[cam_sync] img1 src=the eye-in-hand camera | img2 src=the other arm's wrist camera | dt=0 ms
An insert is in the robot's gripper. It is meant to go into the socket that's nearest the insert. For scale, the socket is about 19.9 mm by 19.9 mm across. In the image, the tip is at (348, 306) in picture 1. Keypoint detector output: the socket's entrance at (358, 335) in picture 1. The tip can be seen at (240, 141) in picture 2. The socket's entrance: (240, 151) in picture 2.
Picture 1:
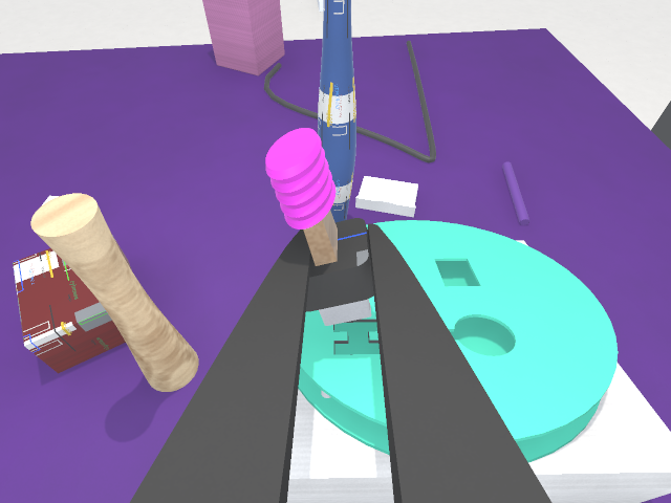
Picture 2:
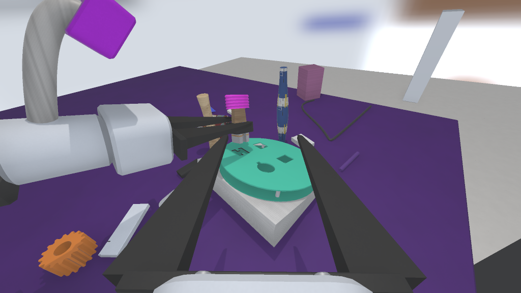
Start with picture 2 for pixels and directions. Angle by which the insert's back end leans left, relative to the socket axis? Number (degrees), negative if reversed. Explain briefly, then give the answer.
Tip at (240, 141)
50 mm back along its center line: (238, 108)
If it were straight, that would be at (244, 109)
The difference has a component of 6.6 px left
At about 0.71 px/mm, that's 6.6 / 0.71 = 9.3 mm
Its back end leans asin(9.3 / 50) = 11° that way, so its tip points right
=> +11

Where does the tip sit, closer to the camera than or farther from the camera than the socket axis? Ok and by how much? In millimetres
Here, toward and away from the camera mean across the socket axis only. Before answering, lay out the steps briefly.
Picture 2: tip at (240, 141), socket at (240, 151)
Picture 1: tip at (348, 306), socket at (358, 335)
Let g be the gap along the axis, d the offset away from picture 2's camera, and s the offset to the right in picture 2
s ≈ -1.4 mm
In picture 2 it looks 14.7 mm out along the axis: 0.89 g + 0.46 d = 14.7
In picture 1 it looks -4.5 mm across the axis (right is positive): -0.78 d + 0.63 s = -4.5
Solving: g = 14.1 mm, d = 4.6 mm
=> 4.6 mm farther

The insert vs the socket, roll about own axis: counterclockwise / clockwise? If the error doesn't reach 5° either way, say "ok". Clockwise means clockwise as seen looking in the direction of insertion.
ok

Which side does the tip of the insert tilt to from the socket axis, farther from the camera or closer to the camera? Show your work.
If it were straight, the insert would be seen about 66° from end-on
It's seen about 78° from end-on
Its back end leans 78 - 66 = 12° farther from the camera, so its tip points closer to the camera
=> closer

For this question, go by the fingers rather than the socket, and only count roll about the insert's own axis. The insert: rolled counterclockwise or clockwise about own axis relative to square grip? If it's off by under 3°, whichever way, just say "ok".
ok

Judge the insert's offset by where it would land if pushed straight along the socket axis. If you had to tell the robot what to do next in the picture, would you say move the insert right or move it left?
I'd say move it right.
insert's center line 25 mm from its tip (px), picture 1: (330, 256)
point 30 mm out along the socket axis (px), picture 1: (360, 277)
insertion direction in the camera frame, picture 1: [0.01, 0.84, 0.54]
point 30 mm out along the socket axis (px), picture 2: (242, 133)
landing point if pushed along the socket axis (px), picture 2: (239, 150)
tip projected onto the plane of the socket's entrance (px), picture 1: (347, 332)
